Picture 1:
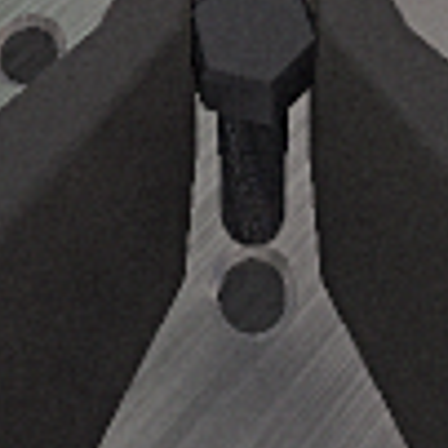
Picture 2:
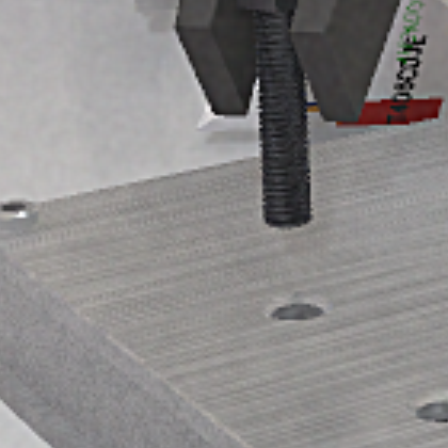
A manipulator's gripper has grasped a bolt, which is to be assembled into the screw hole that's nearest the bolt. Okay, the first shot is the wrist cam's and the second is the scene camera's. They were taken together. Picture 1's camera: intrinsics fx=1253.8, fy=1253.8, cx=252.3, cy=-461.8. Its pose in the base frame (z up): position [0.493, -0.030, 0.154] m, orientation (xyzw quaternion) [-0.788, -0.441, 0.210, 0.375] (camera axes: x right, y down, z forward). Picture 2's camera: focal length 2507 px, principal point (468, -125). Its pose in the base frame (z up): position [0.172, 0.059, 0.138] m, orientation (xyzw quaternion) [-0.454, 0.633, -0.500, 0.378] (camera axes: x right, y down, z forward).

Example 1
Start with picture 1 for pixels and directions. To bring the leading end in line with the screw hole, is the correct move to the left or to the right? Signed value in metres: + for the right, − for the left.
0.0000
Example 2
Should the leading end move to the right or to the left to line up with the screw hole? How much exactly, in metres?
0.0000 m
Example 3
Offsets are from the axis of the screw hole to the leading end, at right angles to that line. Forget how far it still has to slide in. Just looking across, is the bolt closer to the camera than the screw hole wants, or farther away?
farther away
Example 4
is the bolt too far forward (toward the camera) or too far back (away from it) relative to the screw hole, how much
too far back, 2.1 mm
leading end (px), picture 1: (252, 214)
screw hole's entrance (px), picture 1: (252, 291)
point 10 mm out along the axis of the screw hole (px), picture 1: (252, 247)
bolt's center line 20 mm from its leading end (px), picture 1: (252, 106)
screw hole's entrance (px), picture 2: (297, 306)
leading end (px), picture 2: (287, 220)
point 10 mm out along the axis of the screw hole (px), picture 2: (293, 228)
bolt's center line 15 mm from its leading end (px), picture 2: (282, 100)
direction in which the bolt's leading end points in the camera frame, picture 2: [0.02, 0.98, 0.21]
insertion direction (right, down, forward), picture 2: [0.02, 0.98, 0.21]
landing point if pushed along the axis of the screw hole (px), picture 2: (291, 313)
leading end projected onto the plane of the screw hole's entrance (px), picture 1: (252, 267)
